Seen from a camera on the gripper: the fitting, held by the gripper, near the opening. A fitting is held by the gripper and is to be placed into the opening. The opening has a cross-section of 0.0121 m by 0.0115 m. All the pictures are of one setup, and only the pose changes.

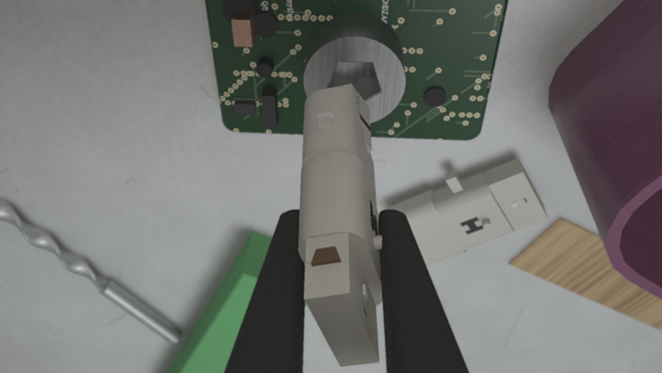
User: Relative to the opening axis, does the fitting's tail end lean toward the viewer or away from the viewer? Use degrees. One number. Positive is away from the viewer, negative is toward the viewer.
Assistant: +6
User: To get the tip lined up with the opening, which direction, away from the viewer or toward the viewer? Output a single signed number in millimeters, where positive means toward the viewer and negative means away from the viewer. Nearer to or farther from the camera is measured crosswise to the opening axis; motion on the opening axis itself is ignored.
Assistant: -2.7

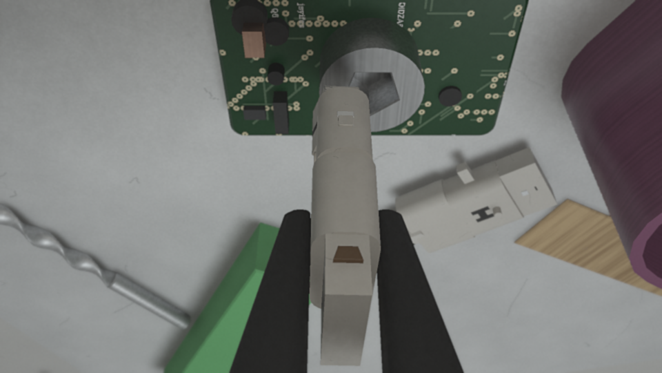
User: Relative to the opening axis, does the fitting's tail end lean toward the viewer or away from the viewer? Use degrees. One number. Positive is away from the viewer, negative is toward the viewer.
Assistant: 0
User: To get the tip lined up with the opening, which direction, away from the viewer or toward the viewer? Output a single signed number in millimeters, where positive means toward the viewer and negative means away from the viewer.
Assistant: -3.6

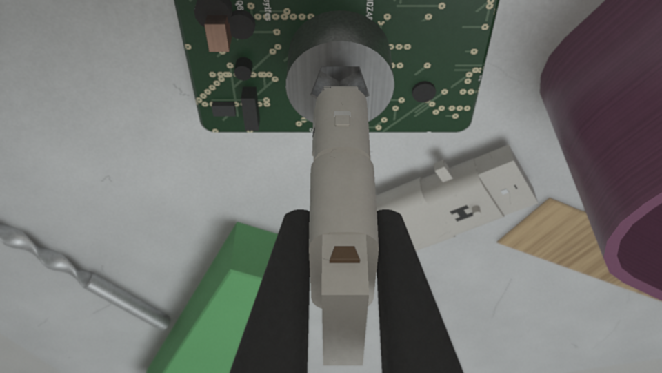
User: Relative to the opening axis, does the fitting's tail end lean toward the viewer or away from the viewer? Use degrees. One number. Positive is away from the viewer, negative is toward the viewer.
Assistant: 0
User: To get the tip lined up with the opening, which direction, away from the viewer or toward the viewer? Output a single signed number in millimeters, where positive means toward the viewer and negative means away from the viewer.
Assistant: 0.0

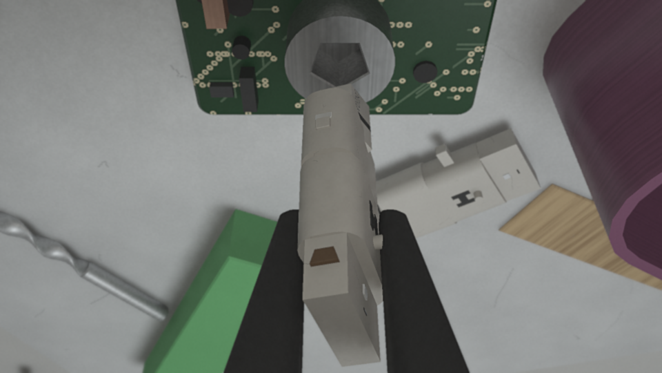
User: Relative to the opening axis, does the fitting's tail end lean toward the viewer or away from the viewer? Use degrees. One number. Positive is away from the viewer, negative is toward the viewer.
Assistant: 0
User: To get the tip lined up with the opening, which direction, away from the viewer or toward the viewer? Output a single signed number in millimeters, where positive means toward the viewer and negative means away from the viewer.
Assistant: +4.6
